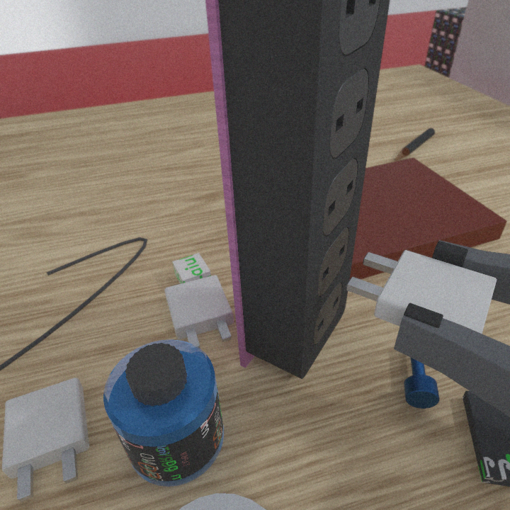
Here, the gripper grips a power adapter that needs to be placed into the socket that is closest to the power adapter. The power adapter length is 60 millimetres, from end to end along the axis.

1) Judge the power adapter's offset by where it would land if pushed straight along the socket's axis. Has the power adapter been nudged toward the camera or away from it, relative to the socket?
Toward it
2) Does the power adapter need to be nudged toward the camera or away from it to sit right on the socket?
Away from it
